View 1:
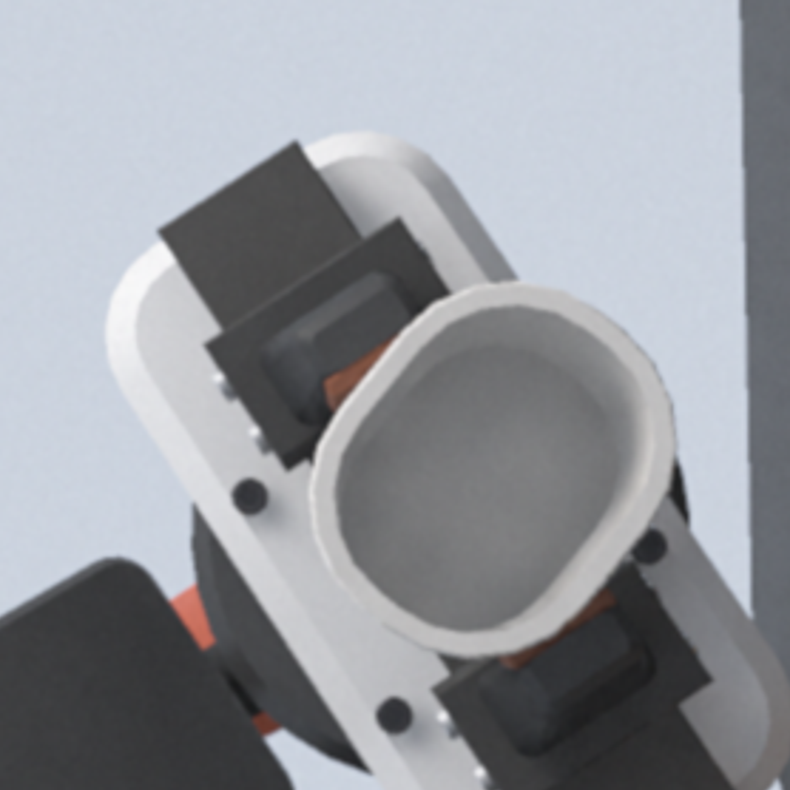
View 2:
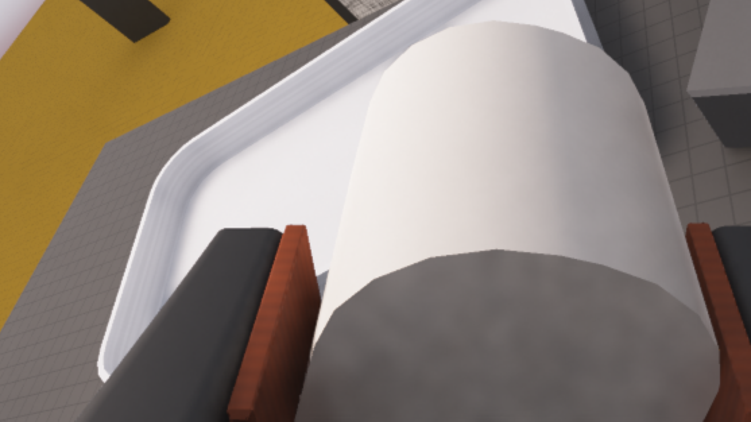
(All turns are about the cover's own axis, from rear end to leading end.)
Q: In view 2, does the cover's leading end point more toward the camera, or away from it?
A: Away

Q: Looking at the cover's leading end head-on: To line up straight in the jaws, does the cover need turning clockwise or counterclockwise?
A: Clockwise

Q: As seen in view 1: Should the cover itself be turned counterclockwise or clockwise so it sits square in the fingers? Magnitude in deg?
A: 17° clockwise

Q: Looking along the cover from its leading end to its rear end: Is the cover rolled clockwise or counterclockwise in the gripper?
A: Counterclockwise
